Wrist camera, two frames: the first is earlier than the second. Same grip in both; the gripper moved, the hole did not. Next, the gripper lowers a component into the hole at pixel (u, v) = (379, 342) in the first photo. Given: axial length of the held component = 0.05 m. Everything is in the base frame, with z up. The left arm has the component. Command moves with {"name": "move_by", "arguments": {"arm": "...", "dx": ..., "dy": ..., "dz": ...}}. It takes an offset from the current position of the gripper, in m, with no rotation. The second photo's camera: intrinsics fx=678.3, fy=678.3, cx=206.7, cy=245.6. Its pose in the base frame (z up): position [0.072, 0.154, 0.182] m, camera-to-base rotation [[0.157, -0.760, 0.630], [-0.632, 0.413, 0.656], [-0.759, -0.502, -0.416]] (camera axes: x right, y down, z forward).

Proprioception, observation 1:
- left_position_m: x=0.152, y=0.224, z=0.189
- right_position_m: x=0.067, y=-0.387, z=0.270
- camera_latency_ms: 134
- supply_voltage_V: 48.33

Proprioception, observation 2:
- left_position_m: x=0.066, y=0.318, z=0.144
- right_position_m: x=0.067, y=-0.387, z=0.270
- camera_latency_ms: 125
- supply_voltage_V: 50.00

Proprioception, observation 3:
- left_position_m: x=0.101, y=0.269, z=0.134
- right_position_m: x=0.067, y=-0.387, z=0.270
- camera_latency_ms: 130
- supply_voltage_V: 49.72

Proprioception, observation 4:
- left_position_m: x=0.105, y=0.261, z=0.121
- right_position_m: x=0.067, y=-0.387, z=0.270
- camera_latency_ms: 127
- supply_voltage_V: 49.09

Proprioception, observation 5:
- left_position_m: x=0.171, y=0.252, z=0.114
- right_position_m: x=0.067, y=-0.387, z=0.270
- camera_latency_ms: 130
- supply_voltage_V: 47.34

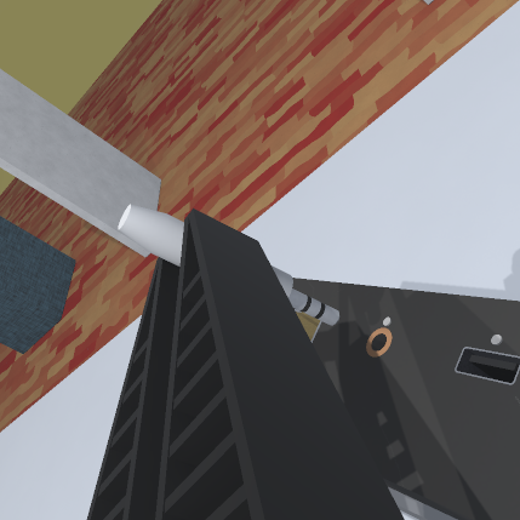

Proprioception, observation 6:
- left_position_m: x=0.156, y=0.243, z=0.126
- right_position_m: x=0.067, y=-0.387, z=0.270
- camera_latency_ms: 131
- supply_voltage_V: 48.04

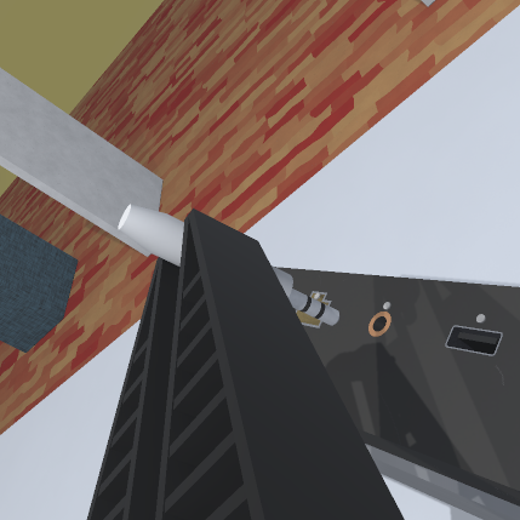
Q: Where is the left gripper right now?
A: x=0.156, y=0.243, z=0.126

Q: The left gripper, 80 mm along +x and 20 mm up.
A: {"name": "move_by", "arguments": {"arm": "left", "dx": 0.080, "dy": 0.000, "dz": 0.020}}
